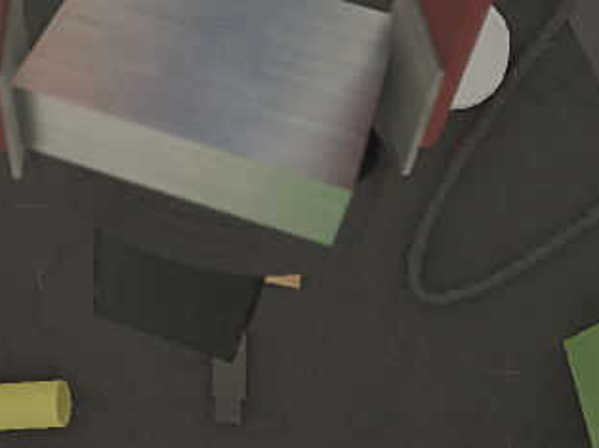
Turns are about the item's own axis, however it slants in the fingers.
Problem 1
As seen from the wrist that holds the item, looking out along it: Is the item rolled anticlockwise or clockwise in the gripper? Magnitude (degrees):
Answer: clockwise, 21°
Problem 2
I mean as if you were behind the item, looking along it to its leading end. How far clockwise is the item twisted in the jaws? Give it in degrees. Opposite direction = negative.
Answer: 21
